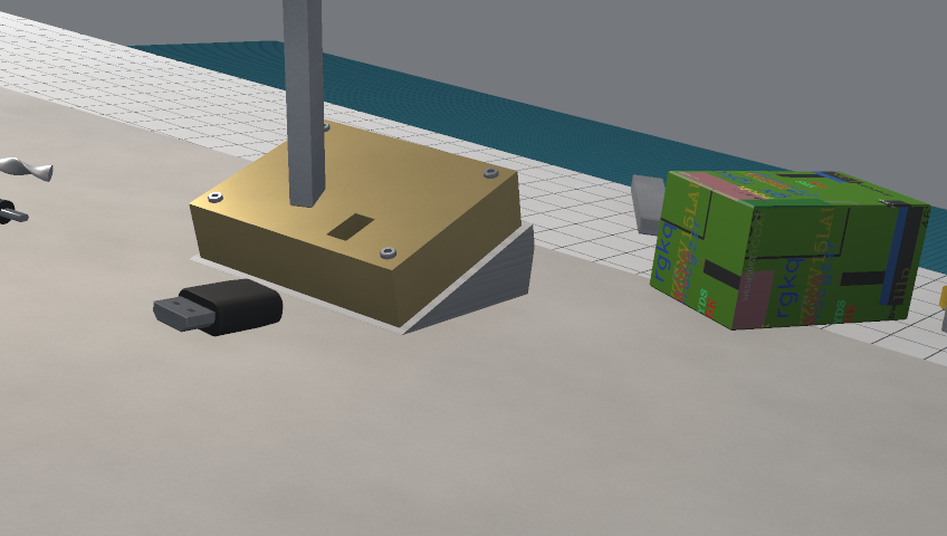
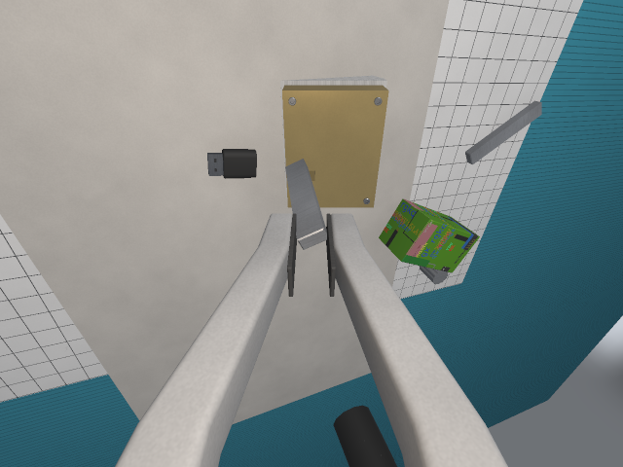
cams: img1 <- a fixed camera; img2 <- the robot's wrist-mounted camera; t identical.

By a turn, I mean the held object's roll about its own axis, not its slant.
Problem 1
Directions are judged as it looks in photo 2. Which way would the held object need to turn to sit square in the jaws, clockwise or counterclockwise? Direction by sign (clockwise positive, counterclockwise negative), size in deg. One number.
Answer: 24

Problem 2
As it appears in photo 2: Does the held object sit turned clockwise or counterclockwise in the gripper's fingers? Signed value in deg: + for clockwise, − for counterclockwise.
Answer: -24

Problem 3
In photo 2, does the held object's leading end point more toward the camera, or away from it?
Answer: away

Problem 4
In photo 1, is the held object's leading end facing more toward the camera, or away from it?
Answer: away
